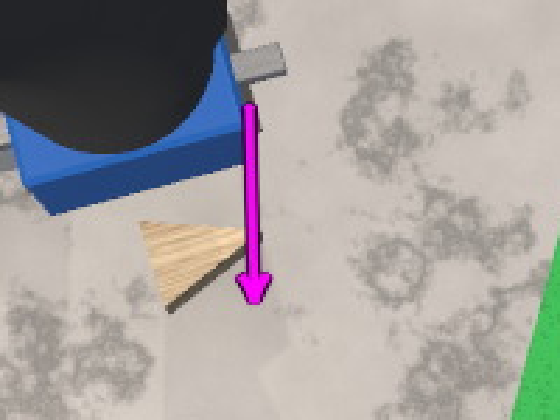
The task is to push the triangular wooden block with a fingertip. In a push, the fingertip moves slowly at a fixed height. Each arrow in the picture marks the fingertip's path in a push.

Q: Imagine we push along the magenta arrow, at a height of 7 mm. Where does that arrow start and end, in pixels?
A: From (249, 107) to (254, 299)

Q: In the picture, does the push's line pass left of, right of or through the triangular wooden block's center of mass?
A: Right of it

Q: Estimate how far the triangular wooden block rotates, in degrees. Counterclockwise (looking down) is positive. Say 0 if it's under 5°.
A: -59
